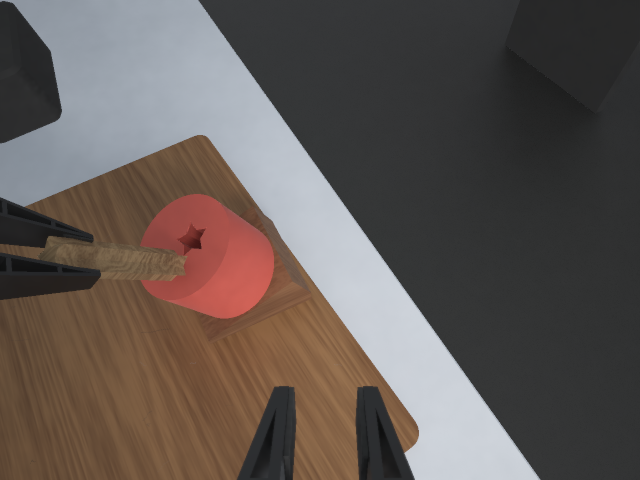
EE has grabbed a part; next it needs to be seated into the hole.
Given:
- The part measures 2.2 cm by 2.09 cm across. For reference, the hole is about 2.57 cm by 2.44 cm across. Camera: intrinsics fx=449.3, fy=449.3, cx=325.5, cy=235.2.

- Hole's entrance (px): (191, 238)
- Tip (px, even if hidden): (177, 265)
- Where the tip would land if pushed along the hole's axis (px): (181, 267)
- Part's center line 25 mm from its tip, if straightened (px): (152, 254)

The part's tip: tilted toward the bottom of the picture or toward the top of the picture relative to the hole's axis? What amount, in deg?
14 degrees up

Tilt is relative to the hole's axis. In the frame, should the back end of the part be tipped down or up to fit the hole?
up
